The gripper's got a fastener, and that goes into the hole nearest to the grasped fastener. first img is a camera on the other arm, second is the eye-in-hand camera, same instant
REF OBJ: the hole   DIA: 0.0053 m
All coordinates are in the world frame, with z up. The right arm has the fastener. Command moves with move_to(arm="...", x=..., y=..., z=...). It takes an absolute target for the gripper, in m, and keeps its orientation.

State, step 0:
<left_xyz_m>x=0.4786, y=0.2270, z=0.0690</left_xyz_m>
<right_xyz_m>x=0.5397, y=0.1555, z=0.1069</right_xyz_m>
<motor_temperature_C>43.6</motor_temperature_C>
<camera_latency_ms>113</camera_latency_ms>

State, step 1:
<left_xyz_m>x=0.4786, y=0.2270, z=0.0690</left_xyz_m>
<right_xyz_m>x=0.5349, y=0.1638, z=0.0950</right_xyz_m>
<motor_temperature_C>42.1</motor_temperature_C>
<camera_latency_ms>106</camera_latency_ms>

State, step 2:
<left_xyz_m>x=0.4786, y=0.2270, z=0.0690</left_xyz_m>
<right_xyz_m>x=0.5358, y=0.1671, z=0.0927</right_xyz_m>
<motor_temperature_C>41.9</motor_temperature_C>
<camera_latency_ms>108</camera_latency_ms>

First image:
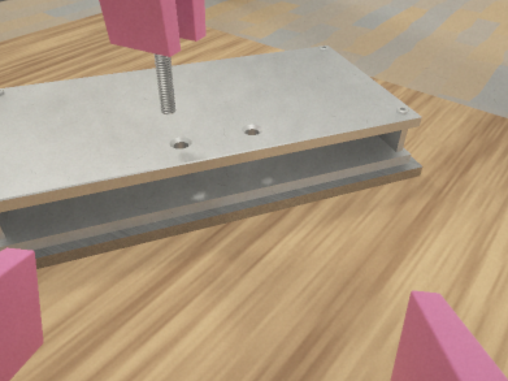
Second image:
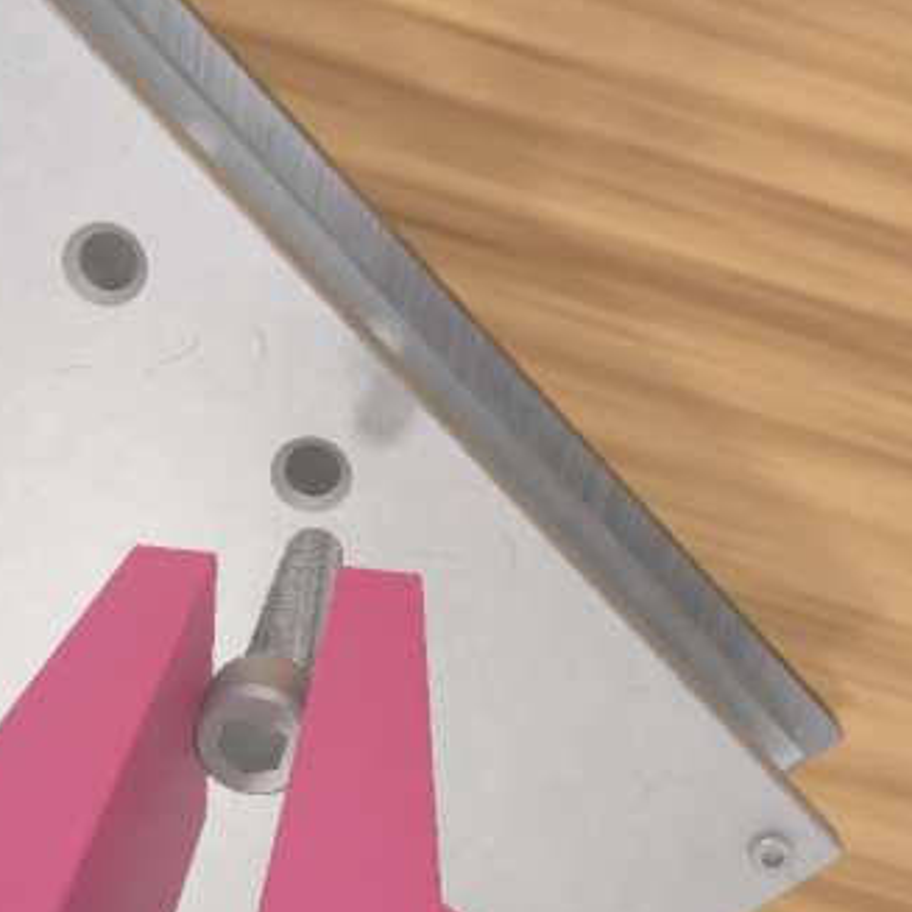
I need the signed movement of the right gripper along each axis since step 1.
x=0.0009, y=0.0033, z=-0.0023
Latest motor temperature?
41.9 C
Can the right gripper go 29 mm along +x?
move_to(arm="right", x=0.5648, y=0.1671, z=0.0927)
